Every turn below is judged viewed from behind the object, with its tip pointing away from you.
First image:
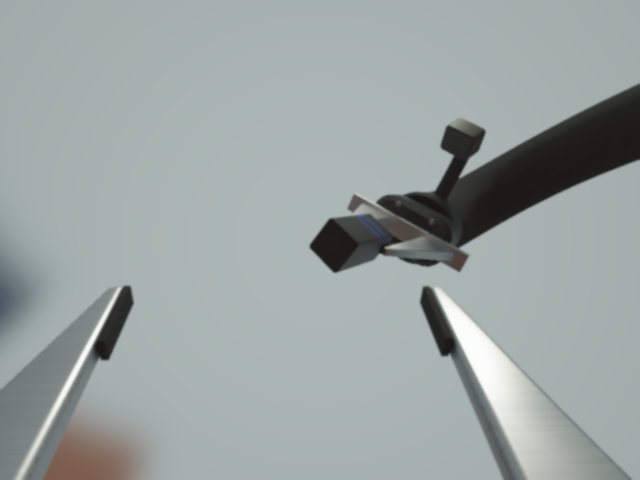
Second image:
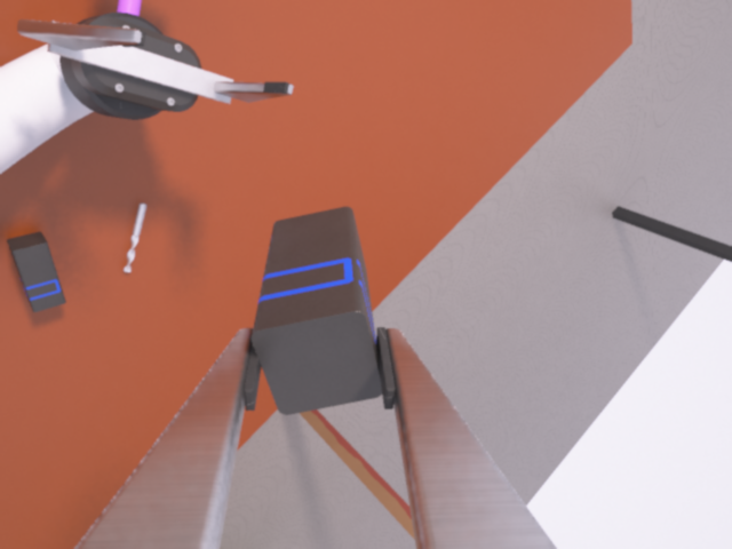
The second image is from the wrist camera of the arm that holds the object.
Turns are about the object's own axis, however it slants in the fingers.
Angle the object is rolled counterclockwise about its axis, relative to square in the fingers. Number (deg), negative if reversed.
14

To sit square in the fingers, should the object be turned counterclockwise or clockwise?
clockwise
